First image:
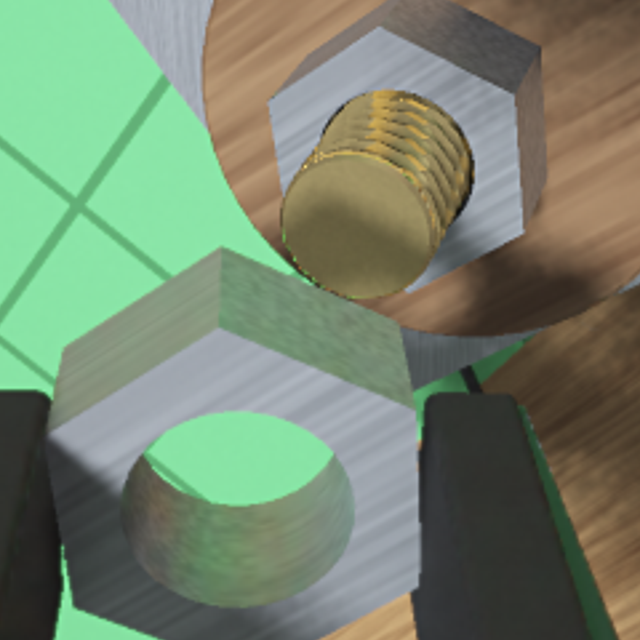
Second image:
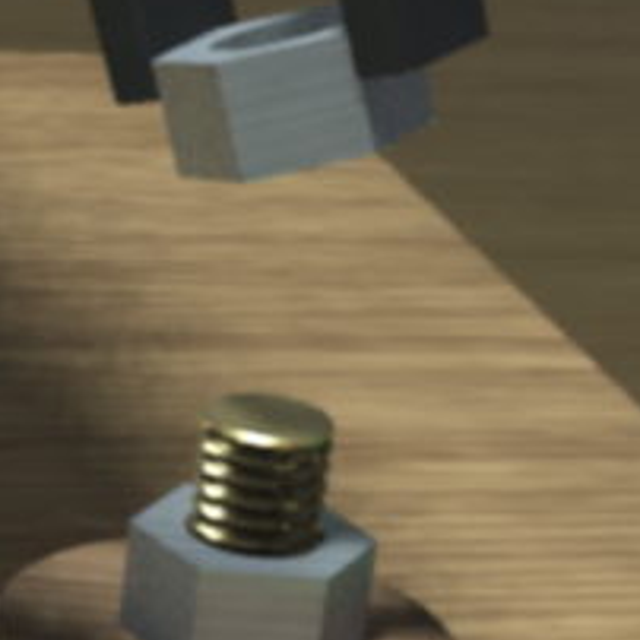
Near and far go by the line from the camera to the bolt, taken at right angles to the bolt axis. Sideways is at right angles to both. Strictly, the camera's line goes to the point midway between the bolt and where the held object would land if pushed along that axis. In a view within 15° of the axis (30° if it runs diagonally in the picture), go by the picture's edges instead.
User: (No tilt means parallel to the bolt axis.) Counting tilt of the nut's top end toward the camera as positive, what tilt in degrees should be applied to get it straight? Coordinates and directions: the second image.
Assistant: 6°

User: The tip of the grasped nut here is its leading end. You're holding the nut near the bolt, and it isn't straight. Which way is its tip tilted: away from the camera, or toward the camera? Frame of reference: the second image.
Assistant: toward

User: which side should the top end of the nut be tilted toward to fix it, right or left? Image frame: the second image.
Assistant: right

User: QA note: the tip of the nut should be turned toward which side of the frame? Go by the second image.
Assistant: Left
